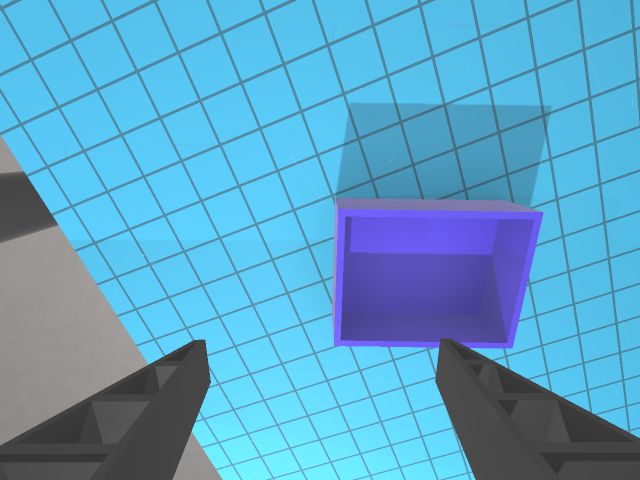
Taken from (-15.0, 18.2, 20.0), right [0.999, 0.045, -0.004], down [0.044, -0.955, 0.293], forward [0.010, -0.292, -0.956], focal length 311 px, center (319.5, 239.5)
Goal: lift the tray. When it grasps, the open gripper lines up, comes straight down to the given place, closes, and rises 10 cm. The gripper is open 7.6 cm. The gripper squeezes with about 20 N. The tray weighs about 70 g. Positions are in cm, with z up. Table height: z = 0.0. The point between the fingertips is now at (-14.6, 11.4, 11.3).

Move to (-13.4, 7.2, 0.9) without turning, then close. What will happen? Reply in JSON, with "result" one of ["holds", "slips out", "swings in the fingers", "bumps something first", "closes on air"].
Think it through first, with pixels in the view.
Open fingertips: (281, 313) and (391, 312)
Their height above the table: 0.9 cm
Way in: a finger hits the tray at (400, 346).
Answer: {"result": "bumps something first"}

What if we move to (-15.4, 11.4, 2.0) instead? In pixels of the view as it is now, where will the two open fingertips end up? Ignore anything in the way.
(248, 260) and (371, 259)

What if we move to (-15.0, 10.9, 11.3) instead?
(199, 373) and (425, 372)

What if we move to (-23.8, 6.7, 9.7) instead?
(11, 422) and (190, 421)

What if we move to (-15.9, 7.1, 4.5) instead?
(230, 344) and (361, 344)

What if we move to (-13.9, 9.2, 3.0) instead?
(270, 302) and (395, 301)

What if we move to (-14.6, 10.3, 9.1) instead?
(228, 348) and (414, 347)

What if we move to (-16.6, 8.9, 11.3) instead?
(155, 417) and (370, 416)
